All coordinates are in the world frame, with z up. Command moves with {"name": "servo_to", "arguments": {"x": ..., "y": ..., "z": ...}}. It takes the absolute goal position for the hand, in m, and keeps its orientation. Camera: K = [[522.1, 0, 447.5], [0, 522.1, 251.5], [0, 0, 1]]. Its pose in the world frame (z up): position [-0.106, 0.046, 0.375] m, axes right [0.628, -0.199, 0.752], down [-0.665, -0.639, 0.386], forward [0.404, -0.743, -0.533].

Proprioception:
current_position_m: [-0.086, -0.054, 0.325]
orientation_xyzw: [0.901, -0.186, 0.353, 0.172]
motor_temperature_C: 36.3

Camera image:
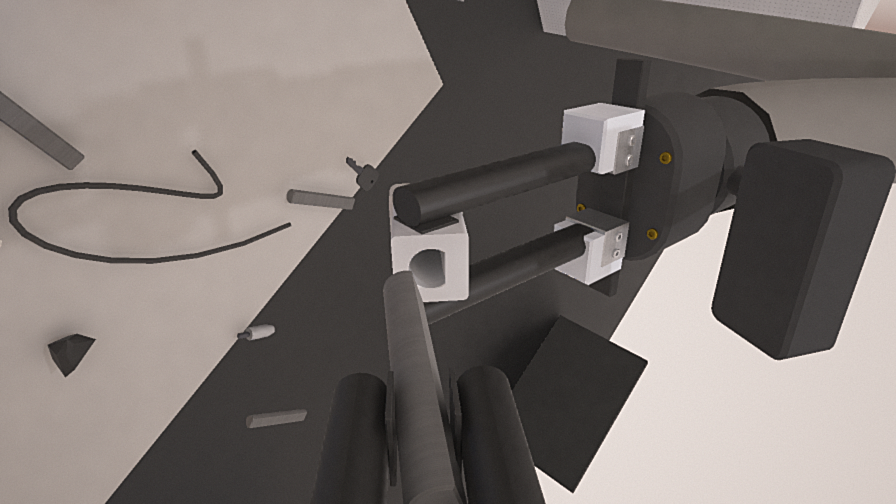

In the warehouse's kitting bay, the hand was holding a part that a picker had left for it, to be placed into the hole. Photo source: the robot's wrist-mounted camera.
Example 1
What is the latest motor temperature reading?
36.3 C
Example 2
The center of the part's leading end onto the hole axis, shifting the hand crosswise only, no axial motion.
{"name": "servo_to", "arguments": {"x": -0.081, "y": -0.058, "z": 0.331}}
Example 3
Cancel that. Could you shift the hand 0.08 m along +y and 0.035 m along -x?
{"name": "servo_to", "arguments": {"x": -0.121, "y": 0.026, "z": 0.325}}
